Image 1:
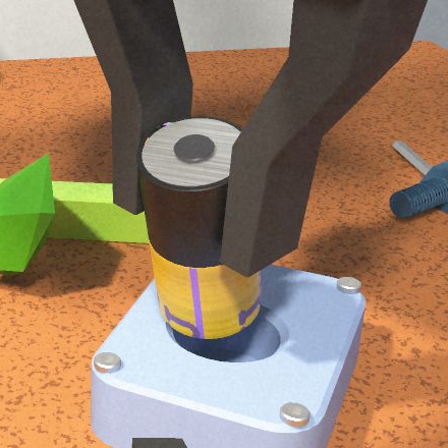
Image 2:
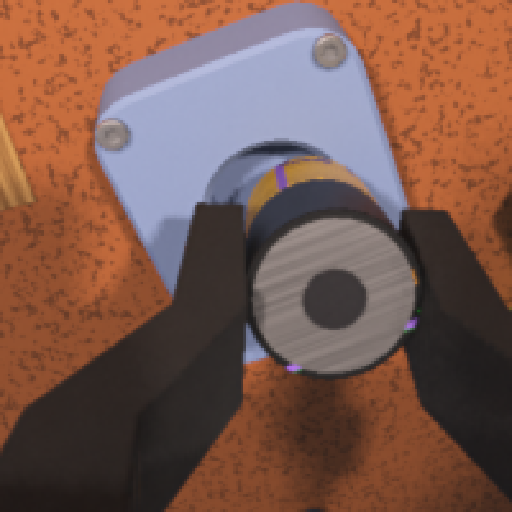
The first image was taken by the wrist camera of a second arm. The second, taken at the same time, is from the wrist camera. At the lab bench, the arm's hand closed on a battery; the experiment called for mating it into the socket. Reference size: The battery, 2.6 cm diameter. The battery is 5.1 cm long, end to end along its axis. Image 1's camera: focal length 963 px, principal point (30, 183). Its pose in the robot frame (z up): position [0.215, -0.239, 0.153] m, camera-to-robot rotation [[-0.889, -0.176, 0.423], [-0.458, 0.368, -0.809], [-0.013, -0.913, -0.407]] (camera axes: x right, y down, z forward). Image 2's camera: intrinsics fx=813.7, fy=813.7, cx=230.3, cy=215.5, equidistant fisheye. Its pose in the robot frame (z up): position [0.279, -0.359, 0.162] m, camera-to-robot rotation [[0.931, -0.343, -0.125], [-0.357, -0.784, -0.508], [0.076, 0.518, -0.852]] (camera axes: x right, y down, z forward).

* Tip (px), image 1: (209, 300)
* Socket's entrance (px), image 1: (226, 327)
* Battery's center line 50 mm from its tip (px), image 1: (194, 150)
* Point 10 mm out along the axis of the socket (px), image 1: (229, 293)
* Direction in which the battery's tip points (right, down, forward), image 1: [0.19, 0.74, 0.64]
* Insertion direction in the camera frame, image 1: [0.01, 0.91, 0.41]
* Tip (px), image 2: (309, 219)
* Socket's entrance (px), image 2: (276, 206)
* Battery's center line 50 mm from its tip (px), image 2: (334, 298)
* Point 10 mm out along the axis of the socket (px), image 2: (283, 232)
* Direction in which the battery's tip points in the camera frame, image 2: [0.02, -0.22, 0.98]
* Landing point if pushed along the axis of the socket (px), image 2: (305, 206)
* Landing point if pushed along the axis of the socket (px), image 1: (208, 318)
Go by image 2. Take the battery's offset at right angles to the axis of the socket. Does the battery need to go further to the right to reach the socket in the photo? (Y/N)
N
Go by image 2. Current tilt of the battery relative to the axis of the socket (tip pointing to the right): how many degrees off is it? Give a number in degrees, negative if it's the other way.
0
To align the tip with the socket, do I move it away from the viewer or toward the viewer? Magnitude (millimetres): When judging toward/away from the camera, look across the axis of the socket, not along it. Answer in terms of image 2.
Toward, 1.7 mm
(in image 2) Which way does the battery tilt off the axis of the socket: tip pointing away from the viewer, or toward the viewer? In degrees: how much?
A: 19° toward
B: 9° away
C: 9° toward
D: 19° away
D
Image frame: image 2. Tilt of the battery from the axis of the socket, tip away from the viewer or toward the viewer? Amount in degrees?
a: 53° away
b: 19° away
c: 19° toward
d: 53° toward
b
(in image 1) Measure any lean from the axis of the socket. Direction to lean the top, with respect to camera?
Away from the camera.
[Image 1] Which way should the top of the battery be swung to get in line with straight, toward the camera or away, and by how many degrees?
Away from the camera, 18°
